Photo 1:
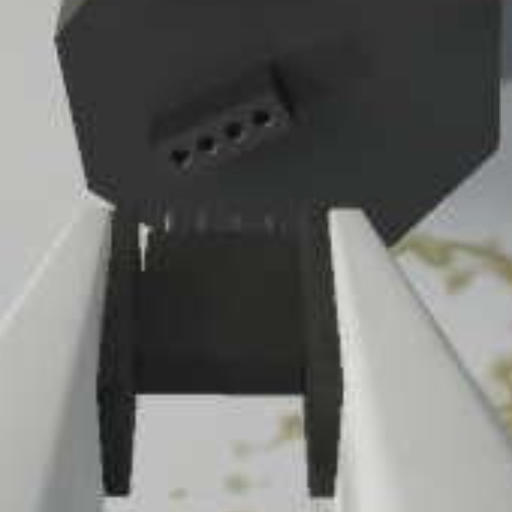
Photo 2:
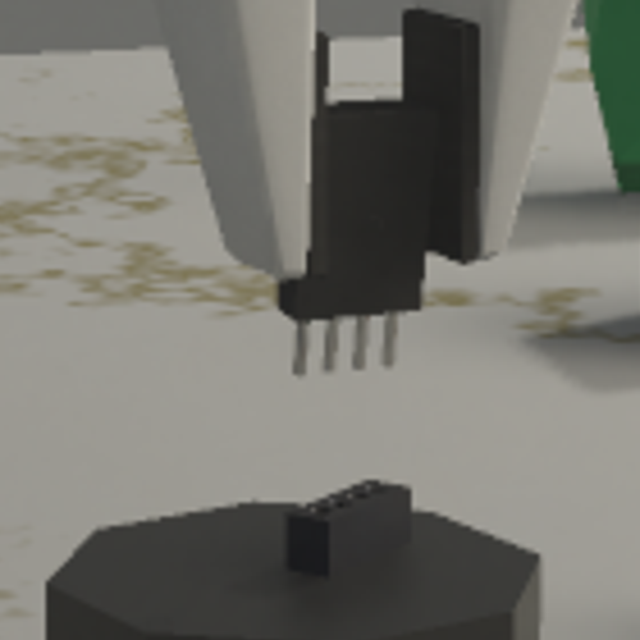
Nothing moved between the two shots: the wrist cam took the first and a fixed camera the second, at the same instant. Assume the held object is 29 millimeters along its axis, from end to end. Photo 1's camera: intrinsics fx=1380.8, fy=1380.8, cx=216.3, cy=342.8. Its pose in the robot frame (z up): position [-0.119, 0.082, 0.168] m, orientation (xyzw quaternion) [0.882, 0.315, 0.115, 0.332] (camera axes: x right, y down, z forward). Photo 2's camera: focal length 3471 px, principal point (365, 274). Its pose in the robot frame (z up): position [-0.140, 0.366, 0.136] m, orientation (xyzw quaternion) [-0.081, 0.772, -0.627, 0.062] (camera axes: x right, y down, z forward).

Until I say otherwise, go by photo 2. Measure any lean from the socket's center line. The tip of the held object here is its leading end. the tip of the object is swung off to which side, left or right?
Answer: left
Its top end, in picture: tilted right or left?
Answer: right
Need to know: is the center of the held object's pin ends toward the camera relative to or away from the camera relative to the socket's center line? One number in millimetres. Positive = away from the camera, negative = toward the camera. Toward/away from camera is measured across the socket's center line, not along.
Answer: 1
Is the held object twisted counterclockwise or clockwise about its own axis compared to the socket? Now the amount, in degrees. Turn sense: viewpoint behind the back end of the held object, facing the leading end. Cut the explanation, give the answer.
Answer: 30° clockwise
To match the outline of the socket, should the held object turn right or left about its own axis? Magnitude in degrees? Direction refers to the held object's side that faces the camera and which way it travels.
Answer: 30° right
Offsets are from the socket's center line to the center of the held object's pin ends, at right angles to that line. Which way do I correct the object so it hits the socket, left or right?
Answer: right
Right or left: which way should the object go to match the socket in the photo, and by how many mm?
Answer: Right, 1 mm
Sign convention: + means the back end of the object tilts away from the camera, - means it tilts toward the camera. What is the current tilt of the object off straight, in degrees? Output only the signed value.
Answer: -7
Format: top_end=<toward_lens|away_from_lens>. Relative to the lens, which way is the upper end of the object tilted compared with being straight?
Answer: top_end=toward_lens
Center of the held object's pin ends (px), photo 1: (223, 218)
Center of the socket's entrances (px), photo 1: (221, 138)
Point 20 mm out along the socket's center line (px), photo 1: (220, 246)
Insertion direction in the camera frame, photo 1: [0.01, -0.66, 0.75]
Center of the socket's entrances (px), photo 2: (349, 499)
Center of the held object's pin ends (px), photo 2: (343, 369)
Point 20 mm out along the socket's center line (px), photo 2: (349, 316)
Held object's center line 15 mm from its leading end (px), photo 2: (354, 234)
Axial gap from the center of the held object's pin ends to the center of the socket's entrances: 14 mm
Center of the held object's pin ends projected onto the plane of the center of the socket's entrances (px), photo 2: (343, 498)
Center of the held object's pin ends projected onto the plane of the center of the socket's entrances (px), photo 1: (224, 144)
